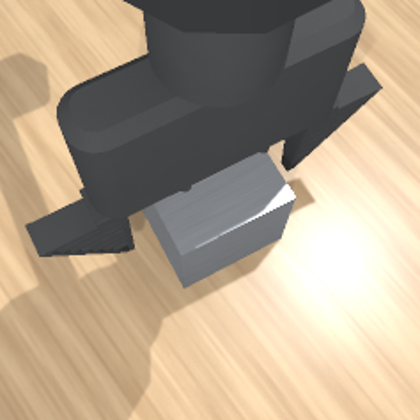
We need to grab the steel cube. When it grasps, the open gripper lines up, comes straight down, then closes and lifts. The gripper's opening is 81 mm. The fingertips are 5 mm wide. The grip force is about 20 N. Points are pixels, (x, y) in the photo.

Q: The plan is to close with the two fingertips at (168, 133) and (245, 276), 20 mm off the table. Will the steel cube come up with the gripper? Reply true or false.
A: true
